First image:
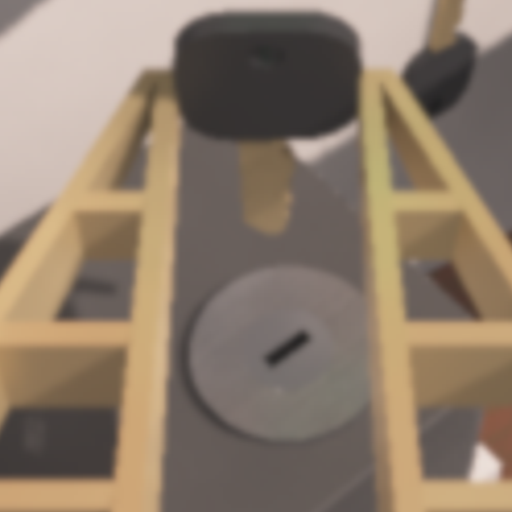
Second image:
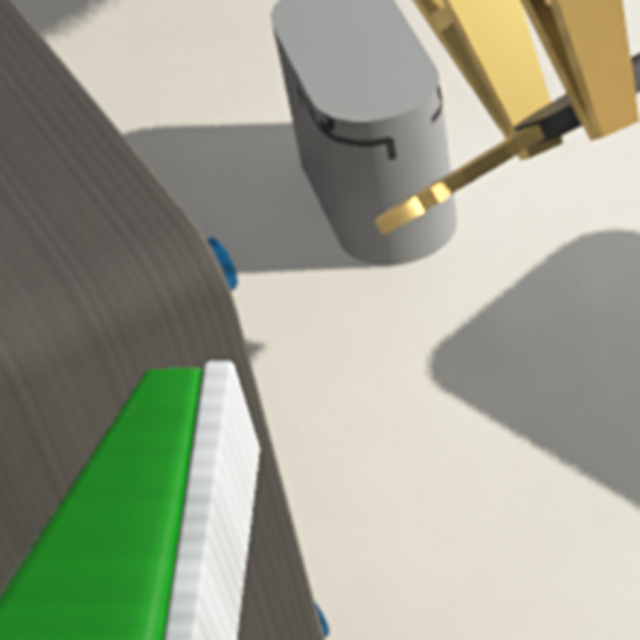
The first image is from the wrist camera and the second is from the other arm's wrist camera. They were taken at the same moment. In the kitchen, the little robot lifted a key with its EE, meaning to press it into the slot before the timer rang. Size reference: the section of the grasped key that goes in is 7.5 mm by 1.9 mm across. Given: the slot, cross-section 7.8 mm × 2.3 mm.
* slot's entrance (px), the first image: (287, 348)
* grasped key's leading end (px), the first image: (272, 226)
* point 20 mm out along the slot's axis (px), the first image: (282, 271)
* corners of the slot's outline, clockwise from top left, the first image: (262, 358), (303, 328), (313, 338), (271, 368)
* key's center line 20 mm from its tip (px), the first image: (270, 144)
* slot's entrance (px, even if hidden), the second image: (180, 276)
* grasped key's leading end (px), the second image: (380, 226)
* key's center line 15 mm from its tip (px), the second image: (481, 165)
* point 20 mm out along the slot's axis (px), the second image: (334, 208)
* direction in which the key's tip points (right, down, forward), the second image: [-0.79, 0.54, -0.27]
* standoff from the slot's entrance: 24.7 mm
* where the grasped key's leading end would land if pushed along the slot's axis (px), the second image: (194, 309)
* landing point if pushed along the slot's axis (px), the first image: (280, 324)
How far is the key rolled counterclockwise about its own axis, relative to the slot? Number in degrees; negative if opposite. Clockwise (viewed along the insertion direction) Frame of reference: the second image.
-38.2
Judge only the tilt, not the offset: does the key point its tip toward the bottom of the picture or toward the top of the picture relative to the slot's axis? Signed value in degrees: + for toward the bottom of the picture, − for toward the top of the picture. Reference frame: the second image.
7.0
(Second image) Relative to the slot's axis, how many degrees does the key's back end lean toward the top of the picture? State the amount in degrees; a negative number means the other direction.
7.0
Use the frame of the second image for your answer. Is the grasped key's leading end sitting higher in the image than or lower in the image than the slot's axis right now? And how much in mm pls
4.1 mm lower
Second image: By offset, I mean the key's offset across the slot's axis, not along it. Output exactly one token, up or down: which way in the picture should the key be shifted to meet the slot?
up
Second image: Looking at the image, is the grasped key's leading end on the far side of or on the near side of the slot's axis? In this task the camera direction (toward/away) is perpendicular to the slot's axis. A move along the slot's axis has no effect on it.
far side
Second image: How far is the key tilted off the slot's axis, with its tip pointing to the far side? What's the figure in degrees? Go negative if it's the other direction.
2.0
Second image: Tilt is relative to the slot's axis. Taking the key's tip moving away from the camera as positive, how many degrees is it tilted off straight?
2.0°
